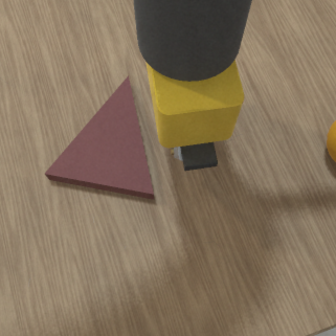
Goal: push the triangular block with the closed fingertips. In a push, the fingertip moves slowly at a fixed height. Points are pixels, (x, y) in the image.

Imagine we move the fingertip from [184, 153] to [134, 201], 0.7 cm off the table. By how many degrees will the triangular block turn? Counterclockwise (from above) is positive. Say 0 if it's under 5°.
-27
